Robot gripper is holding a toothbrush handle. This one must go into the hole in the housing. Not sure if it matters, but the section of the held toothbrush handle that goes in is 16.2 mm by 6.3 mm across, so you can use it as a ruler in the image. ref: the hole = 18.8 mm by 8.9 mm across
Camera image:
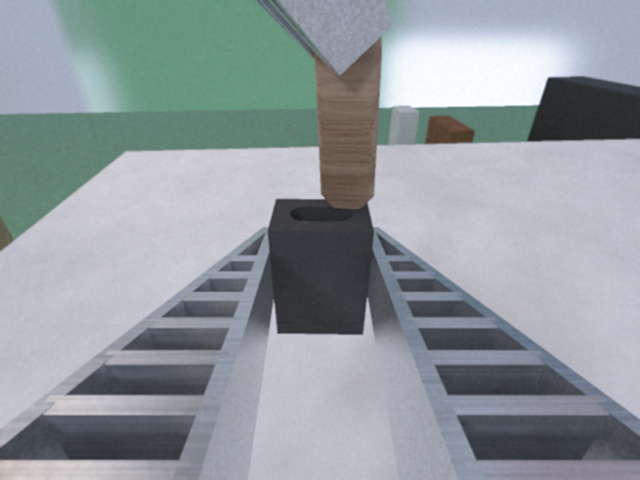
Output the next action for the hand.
Tilt the toothbrush handle's back end 2° right, pivoting on its leading end. Turn it 11° counterclockwise, as seen from its back end. Move the toothbrush handle 7.8 mm left and 4.8 mm towards the camera. Then slide it straight in.

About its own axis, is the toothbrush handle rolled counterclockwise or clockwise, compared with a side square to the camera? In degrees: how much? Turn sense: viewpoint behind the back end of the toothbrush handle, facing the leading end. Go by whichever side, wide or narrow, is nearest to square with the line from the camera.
clockwise, 8°

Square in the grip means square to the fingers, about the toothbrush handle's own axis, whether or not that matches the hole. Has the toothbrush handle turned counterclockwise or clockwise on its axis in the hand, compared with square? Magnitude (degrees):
clockwise, 26°
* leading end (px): [347, 205]
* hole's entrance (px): [321, 213]
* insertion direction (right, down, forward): [0.00, 0.84, 0.55]
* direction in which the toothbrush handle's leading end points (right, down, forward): [0.05, 0.82, 0.57]
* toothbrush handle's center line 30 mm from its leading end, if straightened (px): [352, 103]
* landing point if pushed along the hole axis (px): [347, 206]
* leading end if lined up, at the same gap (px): [321, 212]
